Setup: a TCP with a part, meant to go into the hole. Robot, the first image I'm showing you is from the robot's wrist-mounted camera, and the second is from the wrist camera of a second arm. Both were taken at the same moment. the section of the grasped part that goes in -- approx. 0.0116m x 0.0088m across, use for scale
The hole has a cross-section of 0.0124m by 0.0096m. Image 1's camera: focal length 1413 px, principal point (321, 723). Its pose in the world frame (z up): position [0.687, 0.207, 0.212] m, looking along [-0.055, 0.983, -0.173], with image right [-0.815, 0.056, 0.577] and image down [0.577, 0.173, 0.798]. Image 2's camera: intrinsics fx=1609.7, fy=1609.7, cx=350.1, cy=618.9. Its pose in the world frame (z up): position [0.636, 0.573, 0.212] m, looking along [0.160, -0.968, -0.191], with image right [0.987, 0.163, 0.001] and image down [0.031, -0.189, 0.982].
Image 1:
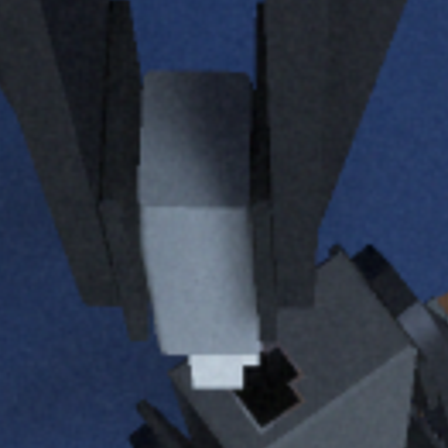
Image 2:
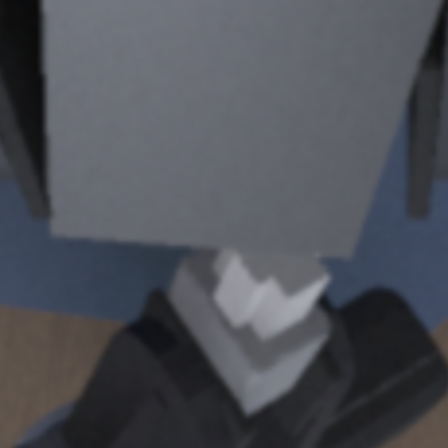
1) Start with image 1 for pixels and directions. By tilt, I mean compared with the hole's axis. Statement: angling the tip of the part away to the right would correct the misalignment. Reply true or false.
true
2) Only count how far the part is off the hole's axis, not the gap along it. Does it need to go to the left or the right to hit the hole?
right
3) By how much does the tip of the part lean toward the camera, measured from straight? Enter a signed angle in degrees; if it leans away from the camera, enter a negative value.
6°
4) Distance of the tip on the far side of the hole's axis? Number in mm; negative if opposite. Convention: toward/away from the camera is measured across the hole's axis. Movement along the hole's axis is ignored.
-1.1
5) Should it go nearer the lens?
No
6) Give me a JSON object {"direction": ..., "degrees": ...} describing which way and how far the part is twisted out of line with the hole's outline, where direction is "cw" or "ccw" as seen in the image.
{"direction": "cw", "degrees": 37}
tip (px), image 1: (219, 349)
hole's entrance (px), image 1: (257, 383)
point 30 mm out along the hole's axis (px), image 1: (242, 299)
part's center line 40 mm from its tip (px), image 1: (199, 170)
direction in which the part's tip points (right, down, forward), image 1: [-0.01, 0.24, 0.97]
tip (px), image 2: (282, 248)
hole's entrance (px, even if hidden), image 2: (262, 174)
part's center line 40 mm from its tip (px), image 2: (223, 356)
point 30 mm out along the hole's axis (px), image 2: (236, 294)
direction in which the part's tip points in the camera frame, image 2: [0.26, -0.17, -0.95]
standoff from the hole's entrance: 18.2 mm
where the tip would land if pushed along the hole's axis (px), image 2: (302, 172)
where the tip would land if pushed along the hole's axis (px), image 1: (230, 396)
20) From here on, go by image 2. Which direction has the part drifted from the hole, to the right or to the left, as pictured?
It has drifted to the right.
